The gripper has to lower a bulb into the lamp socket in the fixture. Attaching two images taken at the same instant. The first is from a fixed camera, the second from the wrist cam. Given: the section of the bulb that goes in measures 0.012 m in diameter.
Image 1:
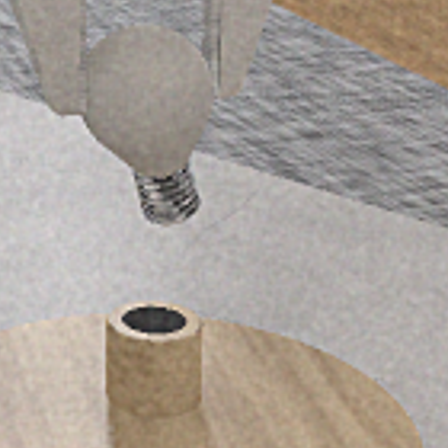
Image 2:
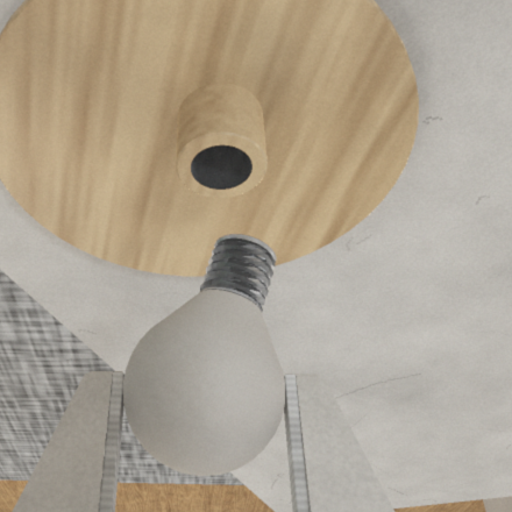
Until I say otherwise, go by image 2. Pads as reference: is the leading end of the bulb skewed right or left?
Right
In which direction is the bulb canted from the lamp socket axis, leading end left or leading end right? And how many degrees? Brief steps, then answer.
Leading end at (245, 250)
30 mm back along its center line: (199, 404)
If it were straight, that would be at (254, 403)
The difference has a component of 55.8 px left
At about 6.35 px/mm, that's 55.8 / 6.35 = 8.8 mm
Its tail end leans asin(8.8 / 30) = 17° that way, so its leading end points right
Answer: Right, 17°
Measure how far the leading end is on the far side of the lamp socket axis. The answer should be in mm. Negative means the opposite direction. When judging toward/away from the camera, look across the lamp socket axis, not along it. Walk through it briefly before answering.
Image 2: leading end at (245, 250), lamp socket at (221, 168)
Image 1: leading end at (171, 208), lamp socket at (154, 320)
Let g be the gap along the axis, d the offset away from image 2's camera, and s the offset to the right in image 2
s ≈ 4.1 mm
In image 2 it looks 15.3 mm out along the axis: 0.7 g + 0.72 d - 0.02 s = 15.3
In image 1 it looks 21.6 mm out along the axis: 0.91 g - 0.36 d + 0.21 s = 21.6
Solving: g = 22.6 mm, d = -0.6 mm
Answer: -0.6
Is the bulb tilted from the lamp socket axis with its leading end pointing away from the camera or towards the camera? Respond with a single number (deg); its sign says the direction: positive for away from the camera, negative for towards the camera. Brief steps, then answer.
If it were straight, the bulb would be seen about 52° from end-on
It's seen about 60° from end-on
Its tail end leans 60 - 52 = 8° away from the camera, so its leading end points towards the camera
Answer: -8
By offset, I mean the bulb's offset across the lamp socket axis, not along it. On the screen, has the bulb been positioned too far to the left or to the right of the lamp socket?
It has been positioned too far to the right.
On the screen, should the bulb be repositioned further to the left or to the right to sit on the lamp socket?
It should be repositioned further to the left.
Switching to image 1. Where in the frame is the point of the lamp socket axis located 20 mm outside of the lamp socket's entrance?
(155, 225)
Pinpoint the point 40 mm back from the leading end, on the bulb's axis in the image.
(132, 36)
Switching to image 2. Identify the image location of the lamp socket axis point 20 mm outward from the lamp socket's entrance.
(223, 242)
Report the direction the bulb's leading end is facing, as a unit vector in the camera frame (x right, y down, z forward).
[0.30, -0.82, 0.49]
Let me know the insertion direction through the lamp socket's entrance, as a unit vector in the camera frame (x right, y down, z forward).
[0.02, -0.77, 0.64]
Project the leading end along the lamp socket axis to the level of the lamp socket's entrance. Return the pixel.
(241, 165)
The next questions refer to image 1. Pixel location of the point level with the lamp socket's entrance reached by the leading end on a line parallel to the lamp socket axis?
(170, 315)
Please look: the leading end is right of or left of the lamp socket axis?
Right
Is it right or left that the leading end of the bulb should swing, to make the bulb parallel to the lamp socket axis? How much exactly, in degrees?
Left, 11°
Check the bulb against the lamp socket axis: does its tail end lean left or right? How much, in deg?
Left, 11°
